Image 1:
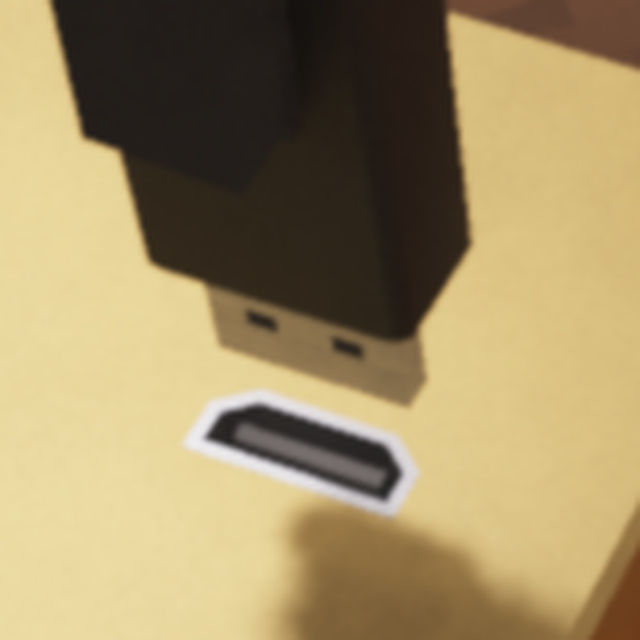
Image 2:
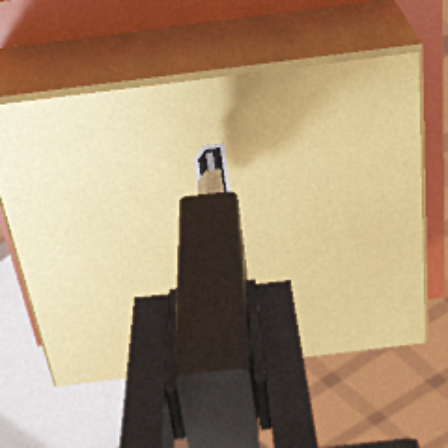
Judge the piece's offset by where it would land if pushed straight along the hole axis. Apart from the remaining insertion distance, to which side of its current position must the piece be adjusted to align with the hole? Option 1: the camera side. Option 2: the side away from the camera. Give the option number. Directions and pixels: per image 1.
2
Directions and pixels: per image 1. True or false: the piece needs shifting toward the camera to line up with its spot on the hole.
False
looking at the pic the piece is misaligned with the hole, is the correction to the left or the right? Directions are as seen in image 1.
to the left
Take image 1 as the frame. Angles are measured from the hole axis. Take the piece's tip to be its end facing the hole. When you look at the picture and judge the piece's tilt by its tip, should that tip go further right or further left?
The tip should go further left.
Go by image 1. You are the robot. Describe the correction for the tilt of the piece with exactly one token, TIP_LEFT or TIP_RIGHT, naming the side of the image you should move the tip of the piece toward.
TIP_LEFT
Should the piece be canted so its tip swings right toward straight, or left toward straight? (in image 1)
Left
